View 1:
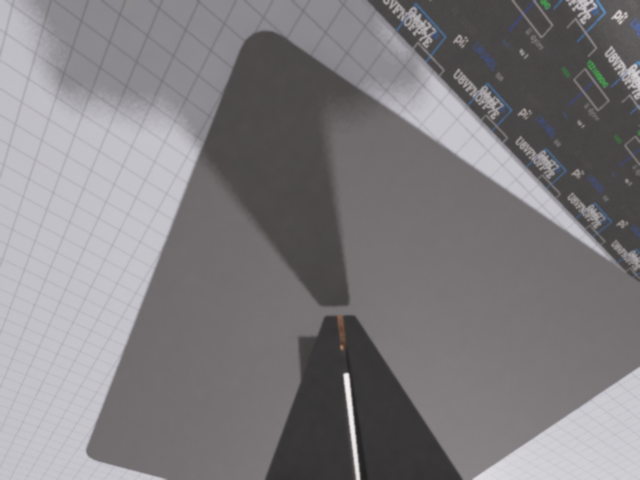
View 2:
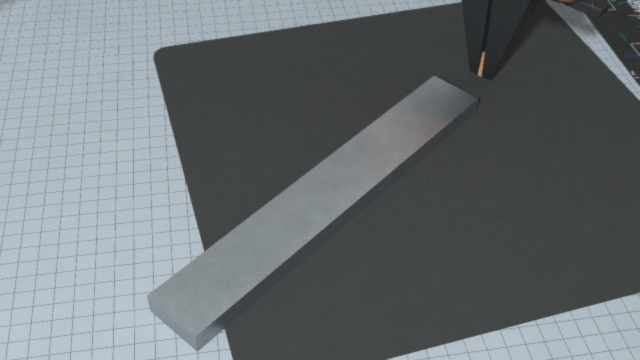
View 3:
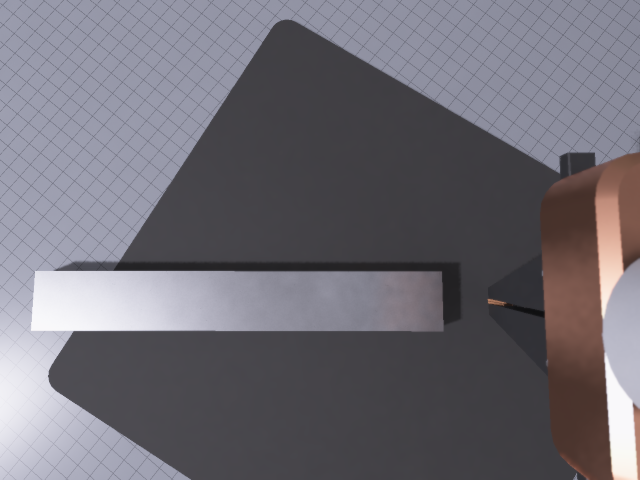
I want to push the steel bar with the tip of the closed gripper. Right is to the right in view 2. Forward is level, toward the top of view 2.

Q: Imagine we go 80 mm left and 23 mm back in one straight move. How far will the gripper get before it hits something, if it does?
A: About 34 mm
